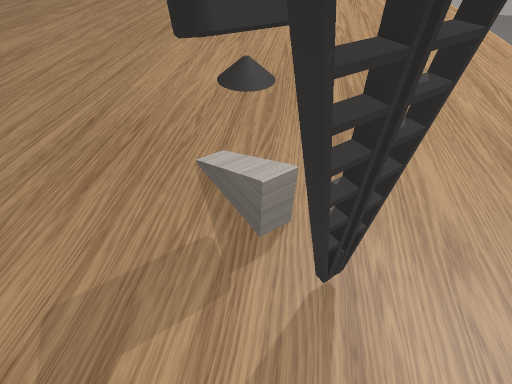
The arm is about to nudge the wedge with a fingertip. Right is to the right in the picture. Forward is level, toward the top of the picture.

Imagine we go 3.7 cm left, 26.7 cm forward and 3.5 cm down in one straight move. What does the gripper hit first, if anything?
The wedge
